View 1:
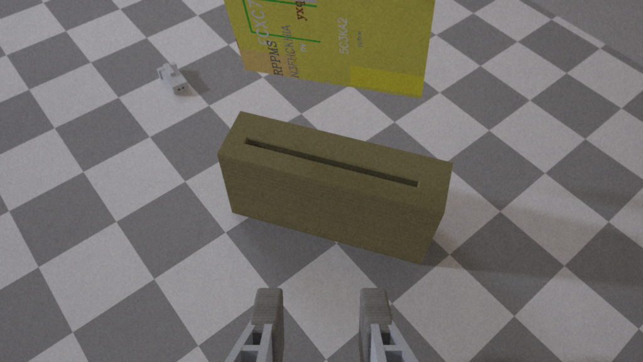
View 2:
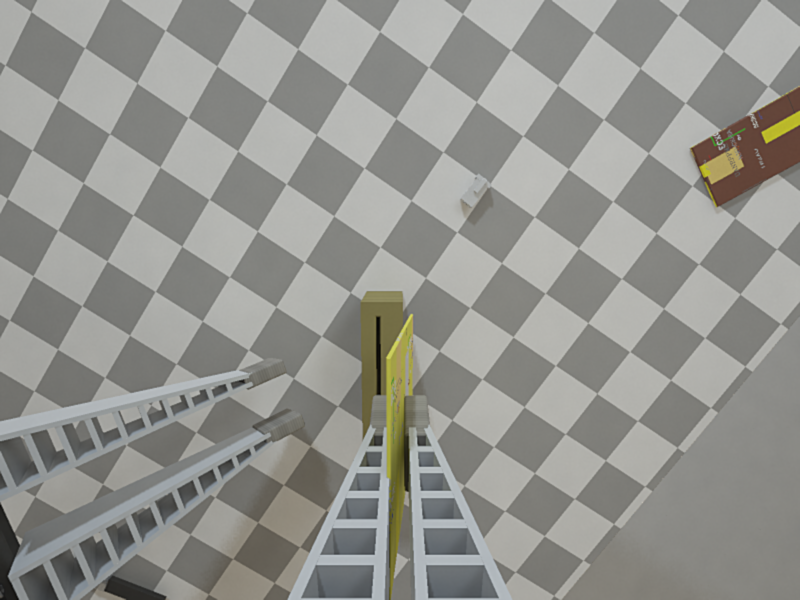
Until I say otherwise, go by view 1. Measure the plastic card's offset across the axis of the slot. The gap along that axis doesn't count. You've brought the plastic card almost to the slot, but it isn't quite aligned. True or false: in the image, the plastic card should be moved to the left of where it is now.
False
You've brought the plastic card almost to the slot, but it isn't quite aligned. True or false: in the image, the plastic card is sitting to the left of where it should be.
True
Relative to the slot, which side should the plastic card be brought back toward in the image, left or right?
Right
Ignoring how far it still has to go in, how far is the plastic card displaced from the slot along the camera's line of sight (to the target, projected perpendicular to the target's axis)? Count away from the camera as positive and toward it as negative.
+15.3 mm
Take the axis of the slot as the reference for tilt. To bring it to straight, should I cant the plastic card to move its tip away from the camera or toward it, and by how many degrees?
Tip toward the camera, 3.5°
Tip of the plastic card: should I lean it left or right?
Left.
